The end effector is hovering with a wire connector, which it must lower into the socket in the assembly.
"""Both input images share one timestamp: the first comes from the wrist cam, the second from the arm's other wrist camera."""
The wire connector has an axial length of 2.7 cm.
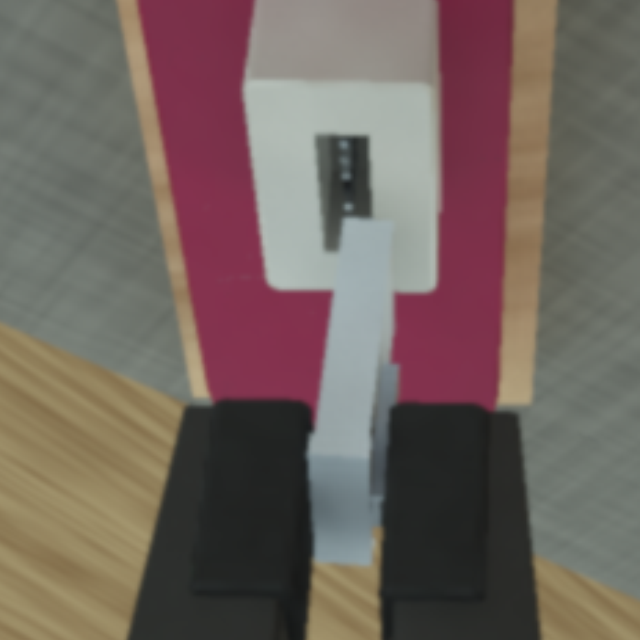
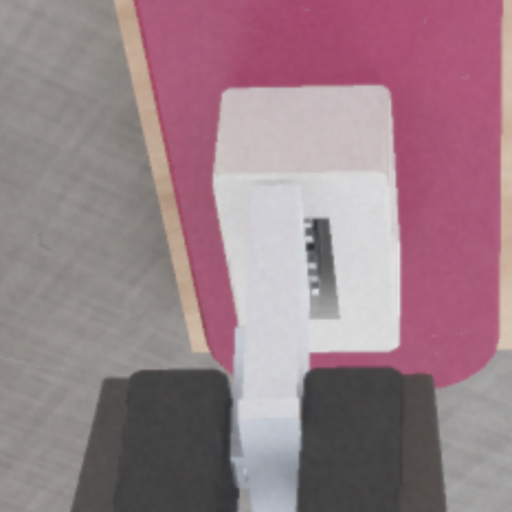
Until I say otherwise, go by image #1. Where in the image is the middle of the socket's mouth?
x=345, y=196

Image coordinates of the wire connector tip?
x=369, y=272

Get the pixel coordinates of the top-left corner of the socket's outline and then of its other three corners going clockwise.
x=313, y=133, x=369, y=135, x=374, y=253, x=323, y=252

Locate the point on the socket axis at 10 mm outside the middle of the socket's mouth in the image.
x=338, y=278

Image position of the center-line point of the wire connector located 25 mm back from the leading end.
x=343, y=491

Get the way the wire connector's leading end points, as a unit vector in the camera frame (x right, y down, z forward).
[0.06, -0.81, 0.58]

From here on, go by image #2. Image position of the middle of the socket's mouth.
x=310, y=270

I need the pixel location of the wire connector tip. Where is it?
x=281, y=238

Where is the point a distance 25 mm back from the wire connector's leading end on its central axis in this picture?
x=276, y=453

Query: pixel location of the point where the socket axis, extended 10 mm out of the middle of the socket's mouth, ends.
x=306, y=349

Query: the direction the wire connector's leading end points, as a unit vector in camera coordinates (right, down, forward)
[-0.02, -0.81, 0.59]

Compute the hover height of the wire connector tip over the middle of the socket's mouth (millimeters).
2.4 mm

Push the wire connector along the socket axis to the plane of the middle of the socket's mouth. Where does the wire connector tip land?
x=282, y=219

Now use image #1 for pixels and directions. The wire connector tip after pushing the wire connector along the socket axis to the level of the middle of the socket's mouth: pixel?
x=371, y=253

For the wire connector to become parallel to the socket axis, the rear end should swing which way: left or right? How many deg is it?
right, 2°

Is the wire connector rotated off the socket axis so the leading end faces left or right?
right

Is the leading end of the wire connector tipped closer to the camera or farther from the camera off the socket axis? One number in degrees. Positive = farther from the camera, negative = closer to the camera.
0

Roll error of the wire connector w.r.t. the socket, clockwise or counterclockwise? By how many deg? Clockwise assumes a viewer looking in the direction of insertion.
clockwise, 2°

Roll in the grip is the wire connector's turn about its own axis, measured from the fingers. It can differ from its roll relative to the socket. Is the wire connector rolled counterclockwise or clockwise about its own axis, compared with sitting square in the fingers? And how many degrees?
clockwise, 2°

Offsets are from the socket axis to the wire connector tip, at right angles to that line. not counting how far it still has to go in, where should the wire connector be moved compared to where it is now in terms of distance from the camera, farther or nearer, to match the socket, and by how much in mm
nearer, 7.4 mm

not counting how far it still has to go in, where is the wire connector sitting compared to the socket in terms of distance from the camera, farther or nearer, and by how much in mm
farther, 7.4 mm

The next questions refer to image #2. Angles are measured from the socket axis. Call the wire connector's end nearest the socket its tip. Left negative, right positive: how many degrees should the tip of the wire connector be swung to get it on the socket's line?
2°

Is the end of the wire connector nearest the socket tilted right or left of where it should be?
left

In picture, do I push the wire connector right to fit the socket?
Yes

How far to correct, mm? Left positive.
-3.1 mm
